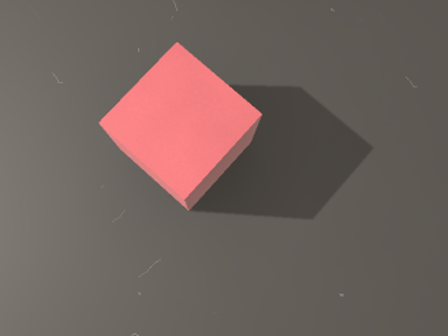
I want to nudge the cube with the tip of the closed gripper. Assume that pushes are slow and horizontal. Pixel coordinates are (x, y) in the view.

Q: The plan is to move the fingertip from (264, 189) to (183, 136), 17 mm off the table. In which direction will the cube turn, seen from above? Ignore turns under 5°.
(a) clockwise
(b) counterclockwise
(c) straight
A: c
